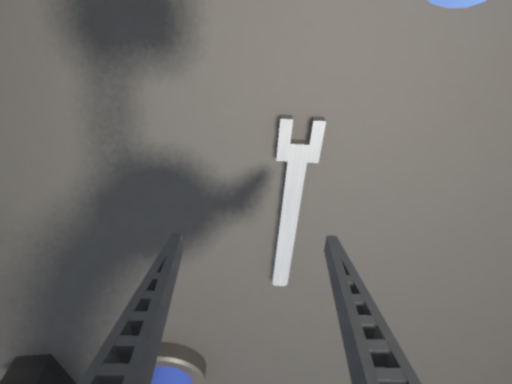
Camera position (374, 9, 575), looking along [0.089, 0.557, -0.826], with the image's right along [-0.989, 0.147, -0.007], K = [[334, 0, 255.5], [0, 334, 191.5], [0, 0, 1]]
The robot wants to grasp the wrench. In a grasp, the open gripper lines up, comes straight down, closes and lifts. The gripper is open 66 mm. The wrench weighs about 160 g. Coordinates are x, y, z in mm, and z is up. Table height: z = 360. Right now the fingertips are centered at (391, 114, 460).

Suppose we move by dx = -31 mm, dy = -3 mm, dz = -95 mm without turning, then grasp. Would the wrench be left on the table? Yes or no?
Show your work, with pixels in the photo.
Open fingertips: (251, 137) and (348, 139)
Their height above the table: 5 mm
Way in: clear.
The fingers overlap it by 3 mm from their tips.
Width at the pads: 29 mm
Once gripped, the pads press on it head-on.
Weight: about 160 g
Center of mass: (290, 206), 58 mm horizontally from the middle of where it's gripped
The pads can hold that.
Answer: No

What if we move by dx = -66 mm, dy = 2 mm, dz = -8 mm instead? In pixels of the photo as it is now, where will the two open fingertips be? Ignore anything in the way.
(324, 218) and (465, 220)

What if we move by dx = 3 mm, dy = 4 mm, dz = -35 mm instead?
(191, 203) and (309, 205)

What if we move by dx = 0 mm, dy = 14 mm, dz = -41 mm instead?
(202, 209) and (314, 211)

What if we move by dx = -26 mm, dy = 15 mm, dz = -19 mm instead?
(245, 231) and (370, 233)
